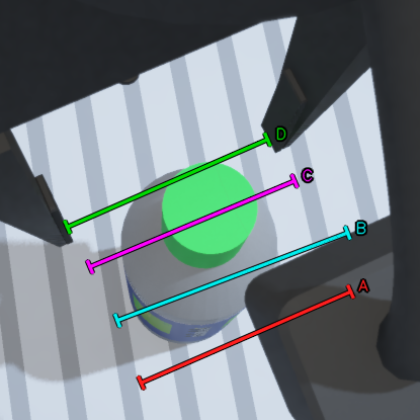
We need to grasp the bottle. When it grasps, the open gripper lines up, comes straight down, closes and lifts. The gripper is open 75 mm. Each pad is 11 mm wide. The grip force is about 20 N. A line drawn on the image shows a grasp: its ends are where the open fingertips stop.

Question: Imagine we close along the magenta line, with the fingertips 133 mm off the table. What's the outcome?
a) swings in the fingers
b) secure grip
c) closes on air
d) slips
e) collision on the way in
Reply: b
